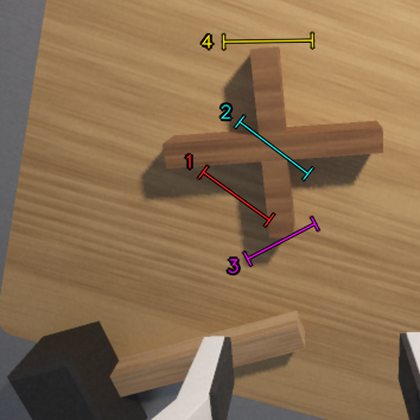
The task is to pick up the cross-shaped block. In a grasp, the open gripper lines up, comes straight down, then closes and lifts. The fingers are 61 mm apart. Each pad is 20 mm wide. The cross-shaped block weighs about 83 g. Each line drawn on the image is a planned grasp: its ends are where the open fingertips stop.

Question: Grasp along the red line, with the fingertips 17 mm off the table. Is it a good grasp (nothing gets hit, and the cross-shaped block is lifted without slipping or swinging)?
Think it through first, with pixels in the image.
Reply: Open fingertips: (203, 172) and (269, 220)
Way in: a finger hits the cross-shaped block at (268, 226).
Answer: No
